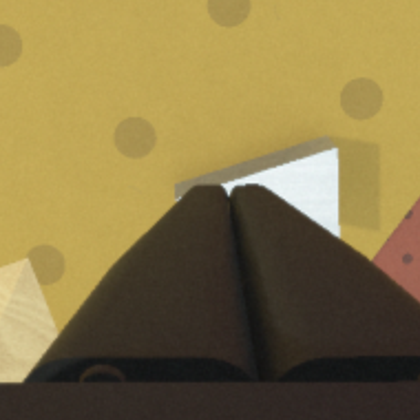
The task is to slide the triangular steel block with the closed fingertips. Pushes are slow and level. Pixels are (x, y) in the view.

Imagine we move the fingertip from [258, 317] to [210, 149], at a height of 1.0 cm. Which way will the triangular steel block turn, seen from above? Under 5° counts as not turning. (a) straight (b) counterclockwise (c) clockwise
c
